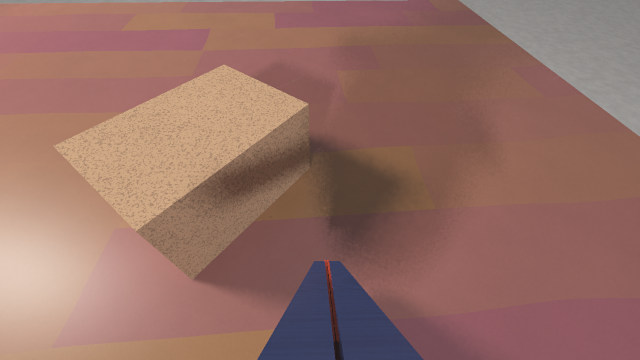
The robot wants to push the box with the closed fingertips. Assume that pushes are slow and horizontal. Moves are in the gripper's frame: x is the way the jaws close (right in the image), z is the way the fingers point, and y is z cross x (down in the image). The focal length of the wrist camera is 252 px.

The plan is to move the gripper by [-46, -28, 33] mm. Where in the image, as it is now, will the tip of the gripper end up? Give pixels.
[233, 184]

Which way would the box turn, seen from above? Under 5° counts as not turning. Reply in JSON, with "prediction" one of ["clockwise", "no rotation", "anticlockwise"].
{"prediction": "no rotation"}
